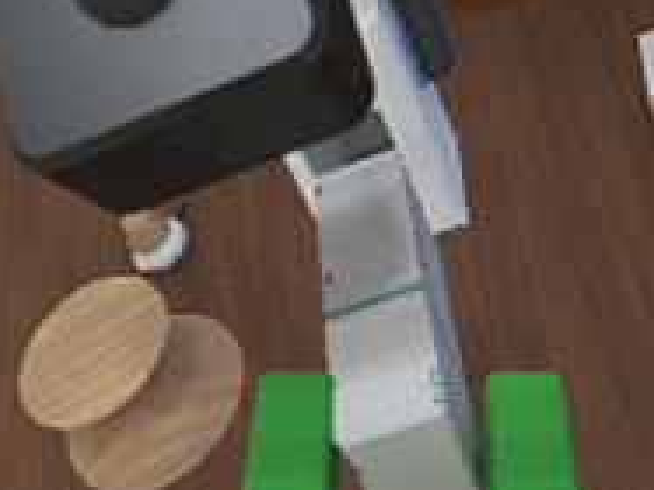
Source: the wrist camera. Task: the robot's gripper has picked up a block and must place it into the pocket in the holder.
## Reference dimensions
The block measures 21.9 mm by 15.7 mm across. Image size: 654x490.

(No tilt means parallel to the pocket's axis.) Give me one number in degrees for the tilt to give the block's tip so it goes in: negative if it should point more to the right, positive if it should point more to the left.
-4°

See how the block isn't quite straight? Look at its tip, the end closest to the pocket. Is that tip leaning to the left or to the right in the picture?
Left

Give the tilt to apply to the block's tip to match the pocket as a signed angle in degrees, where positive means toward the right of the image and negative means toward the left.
+4°

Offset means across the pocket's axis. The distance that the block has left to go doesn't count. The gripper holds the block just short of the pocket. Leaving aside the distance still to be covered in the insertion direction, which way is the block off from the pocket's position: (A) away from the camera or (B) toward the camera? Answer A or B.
B

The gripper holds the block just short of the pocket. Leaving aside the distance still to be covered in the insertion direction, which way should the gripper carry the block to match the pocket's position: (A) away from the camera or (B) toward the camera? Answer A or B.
A

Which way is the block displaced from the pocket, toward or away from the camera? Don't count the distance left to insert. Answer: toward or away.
toward

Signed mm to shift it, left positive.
3 mm

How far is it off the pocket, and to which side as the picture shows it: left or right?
3 mm to the right

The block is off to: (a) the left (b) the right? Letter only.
b

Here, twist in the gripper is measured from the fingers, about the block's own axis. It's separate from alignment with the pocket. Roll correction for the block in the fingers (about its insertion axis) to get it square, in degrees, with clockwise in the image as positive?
19°

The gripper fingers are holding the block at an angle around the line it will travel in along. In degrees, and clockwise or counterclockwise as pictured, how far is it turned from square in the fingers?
19 degrees, counterclockwise

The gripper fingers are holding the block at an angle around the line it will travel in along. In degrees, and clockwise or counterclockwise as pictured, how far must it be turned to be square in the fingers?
19 degrees, clockwise
